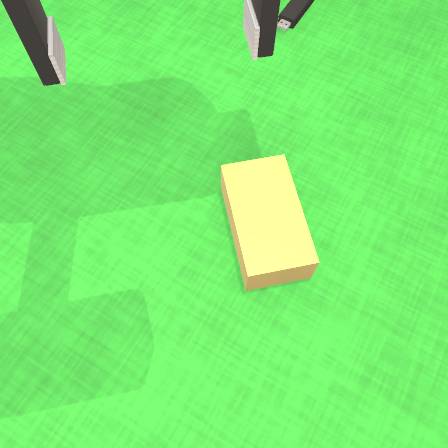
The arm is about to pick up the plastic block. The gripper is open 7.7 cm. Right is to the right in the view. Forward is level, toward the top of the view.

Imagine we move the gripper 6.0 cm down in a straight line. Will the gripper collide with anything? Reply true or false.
false
